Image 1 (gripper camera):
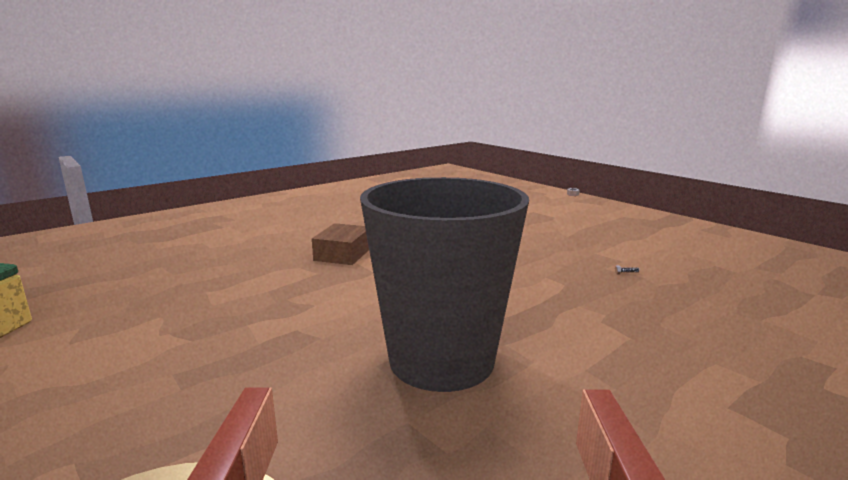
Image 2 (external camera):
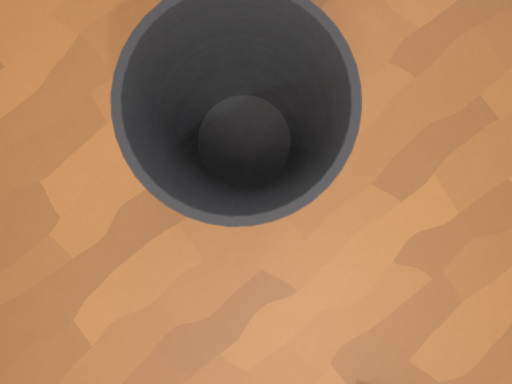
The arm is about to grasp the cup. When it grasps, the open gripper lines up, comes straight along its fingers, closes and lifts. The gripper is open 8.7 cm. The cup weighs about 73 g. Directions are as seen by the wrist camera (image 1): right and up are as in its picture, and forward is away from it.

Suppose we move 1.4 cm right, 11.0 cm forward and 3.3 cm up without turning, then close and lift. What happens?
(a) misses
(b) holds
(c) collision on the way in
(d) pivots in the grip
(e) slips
b

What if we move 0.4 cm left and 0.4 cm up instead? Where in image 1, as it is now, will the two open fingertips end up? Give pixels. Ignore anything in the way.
(262, 401) and (566, 403)

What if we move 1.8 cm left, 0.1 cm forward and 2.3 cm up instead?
(213, 334) and (514, 336)

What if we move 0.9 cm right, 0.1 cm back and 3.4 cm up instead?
(305, 298) and (611, 300)

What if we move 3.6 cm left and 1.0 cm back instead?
(129, 427) and (453, 429)

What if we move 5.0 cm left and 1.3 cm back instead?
(68, 432) and (401, 434)

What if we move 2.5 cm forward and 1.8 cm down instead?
(296, 443) and (556, 444)

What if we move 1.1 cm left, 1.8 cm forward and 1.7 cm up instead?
(255, 342) and (526, 344)

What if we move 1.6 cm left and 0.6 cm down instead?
(220, 437) and (524, 439)
